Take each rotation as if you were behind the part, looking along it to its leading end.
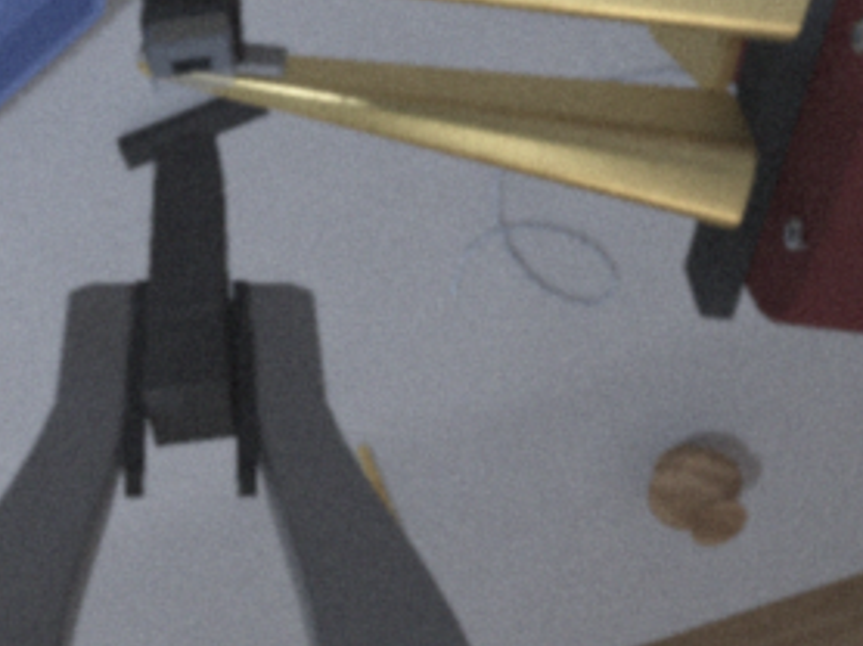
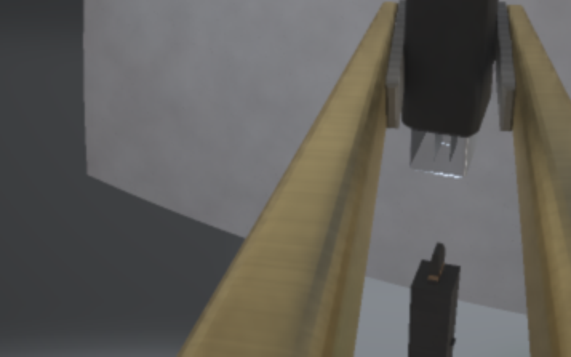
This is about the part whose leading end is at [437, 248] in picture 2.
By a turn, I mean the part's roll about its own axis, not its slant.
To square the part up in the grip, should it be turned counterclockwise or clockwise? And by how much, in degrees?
clockwise, 9°
